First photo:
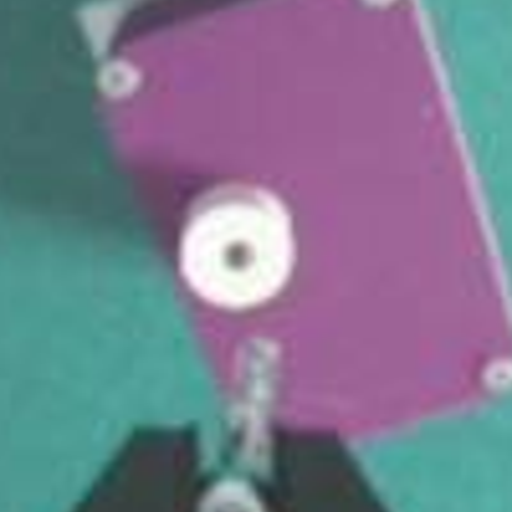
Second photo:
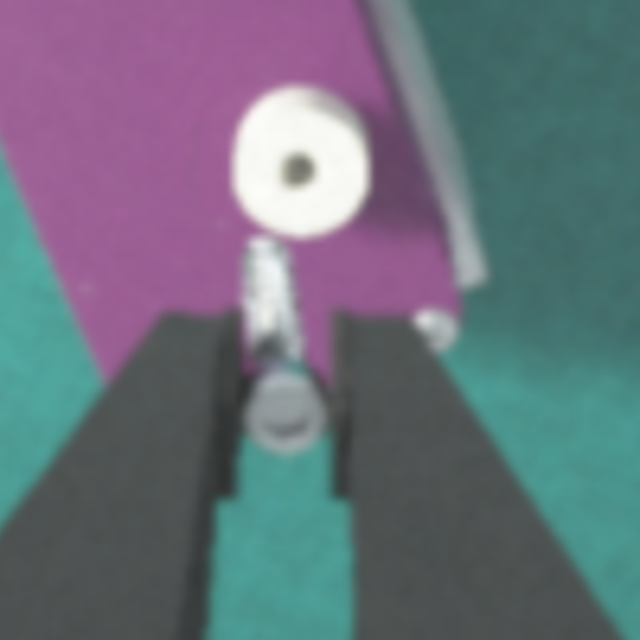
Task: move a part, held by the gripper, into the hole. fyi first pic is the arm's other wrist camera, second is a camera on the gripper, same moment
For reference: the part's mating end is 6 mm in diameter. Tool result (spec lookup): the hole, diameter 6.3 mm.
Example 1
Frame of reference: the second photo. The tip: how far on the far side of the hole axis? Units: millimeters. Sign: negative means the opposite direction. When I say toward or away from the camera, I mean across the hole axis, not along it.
-0.4
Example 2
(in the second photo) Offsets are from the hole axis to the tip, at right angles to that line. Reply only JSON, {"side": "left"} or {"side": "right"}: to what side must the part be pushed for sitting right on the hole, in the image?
{"side": "right"}
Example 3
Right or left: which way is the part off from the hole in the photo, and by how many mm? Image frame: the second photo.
Left, 3.2 mm
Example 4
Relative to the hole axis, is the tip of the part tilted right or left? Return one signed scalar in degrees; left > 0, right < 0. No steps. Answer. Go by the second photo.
6
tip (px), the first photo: (257, 352)
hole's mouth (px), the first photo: (236, 256)
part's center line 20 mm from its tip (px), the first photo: (246, 419)
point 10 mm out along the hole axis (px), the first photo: (236, 280)
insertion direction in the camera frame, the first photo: [-0.02, -0.40, 0.92]
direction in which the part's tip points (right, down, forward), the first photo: [0.08, -0.40, 0.91]
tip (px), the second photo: (266, 258)
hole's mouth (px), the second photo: (300, 173)
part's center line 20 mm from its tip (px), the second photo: (274, 323)
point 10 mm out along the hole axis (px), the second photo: (297, 196)
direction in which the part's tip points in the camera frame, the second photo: [-0.08, -0.27, 0.96]
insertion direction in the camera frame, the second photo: [0.02, -0.27, 0.96]
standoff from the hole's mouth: 34.9 mm
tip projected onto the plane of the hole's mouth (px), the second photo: (278, 168)
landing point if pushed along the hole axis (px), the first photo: (253, 260)
